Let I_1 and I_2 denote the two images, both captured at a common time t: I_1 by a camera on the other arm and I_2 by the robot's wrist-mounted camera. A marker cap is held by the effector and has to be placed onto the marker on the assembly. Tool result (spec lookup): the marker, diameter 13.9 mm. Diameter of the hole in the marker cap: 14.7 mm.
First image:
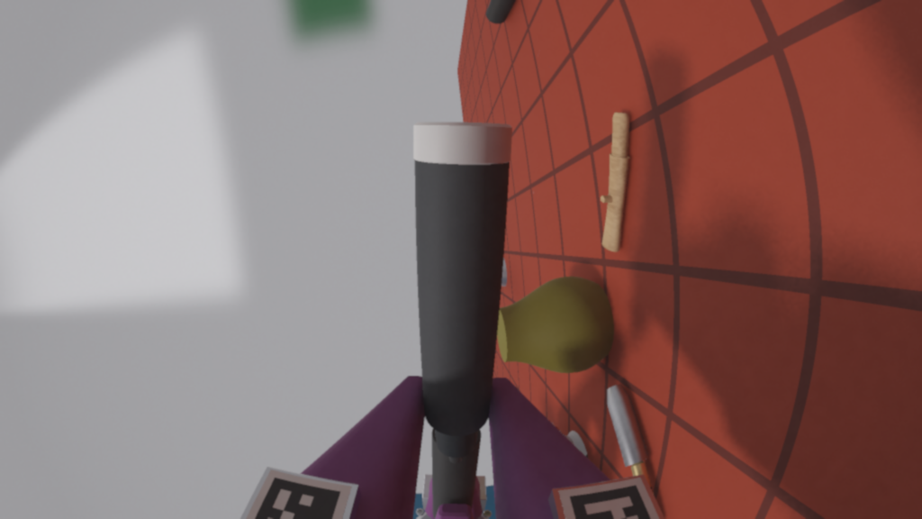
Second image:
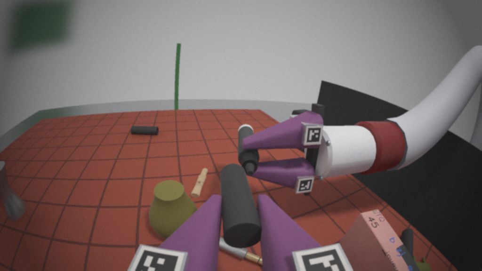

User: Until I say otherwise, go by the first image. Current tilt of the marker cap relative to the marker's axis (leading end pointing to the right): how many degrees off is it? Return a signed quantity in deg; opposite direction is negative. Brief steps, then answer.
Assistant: Leading end at (456, 432)
30 mm back along its center line: (453, 479)
If it were straight, that would be at (455, 473)
The difference has a component of 1.7 px to the left
At about 2.37 px/mm, that's 1.7 / 2.37 = 0.7 mm
Its tail end leans asin(0.7 / 30) = 1° that way, so its leading end points to the right
Final answer: 1
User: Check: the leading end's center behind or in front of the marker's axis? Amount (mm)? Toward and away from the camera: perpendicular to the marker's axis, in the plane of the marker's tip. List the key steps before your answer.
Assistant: The first image: leading end at (456, 432), marker at (455, 458)
The second image: leading end at (232, 174), marker at (250, 173)
Let g be the gap along the axis, d the offset away from the first image's camera, and s the offset to the right in the first image
s ≈ 0.1 mm
In the first image it looks -9.9 mm out along the axis: 0.56 g - 0.83 d = -9.9
In the second image it looks -12.7 mm across the axis (right is positive): -0.99 d - 0.12 s = -12.7
Solving: g = 1.3 mm, d = 12.8 mm
Final answer: behind, 12.8 mm
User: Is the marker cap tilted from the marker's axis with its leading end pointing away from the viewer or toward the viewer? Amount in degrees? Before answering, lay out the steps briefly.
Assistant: Leading end at (456, 432)
30 mm back along its center line: (453, 479)
If it were straight, that would be at (455, 473)
The difference has a component of 6.5 px toward the viewer
At about 1.91 px/mm, that's 6.5 / 1.91 = 3.4 mm
Its tail end leans asin(3.4 / 30) = 7° that way, so its leading end points away from the viewer
Final answer: away, 7 deg
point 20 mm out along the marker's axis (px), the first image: (455, 486)
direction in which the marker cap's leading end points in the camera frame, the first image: [0.05, -0.96, -0.28]
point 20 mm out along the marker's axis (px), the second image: (252, 189)
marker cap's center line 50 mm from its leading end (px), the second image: (241, 224)
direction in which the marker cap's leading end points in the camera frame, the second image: [-0.12, -0.29, 0.95]
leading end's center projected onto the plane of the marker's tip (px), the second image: (232, 173)
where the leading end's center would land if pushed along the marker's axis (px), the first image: (456, 430)
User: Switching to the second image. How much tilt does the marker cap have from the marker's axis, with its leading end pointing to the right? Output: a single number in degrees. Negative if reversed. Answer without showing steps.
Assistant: -7
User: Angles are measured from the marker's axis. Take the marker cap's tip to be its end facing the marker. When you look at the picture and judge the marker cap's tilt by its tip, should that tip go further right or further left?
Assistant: The tip should go further right.
